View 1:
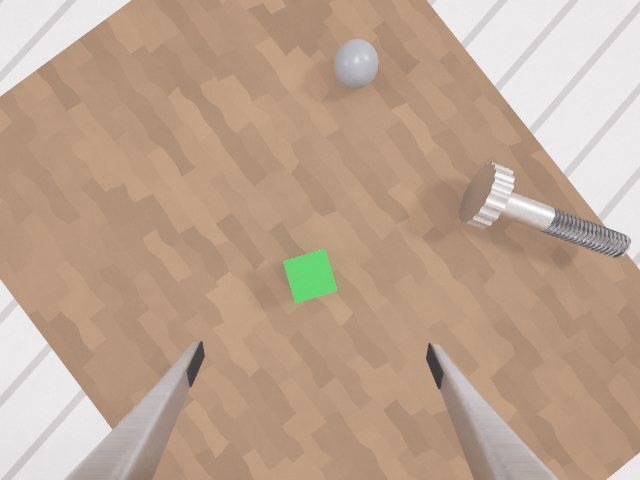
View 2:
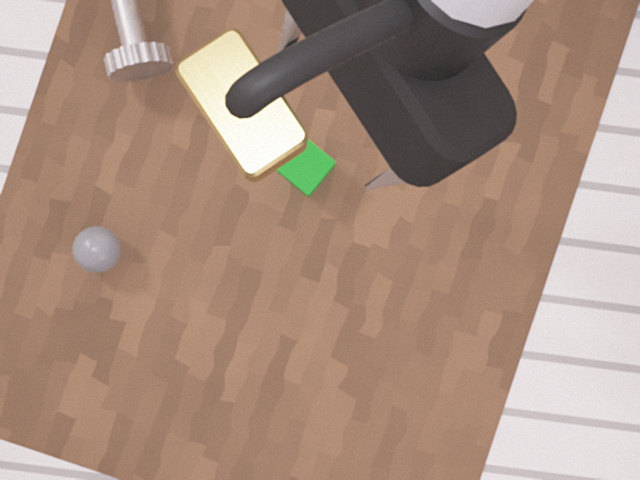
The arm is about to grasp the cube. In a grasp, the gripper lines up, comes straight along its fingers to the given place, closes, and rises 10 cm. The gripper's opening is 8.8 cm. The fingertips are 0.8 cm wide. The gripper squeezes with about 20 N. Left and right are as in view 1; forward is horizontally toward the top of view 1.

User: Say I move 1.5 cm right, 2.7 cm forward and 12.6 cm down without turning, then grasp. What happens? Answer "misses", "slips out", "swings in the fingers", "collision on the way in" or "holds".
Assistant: holds

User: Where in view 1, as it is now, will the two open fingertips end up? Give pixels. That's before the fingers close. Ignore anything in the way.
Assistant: (278, 265) and (393, 266)

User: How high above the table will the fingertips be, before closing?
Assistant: 1.4 cm
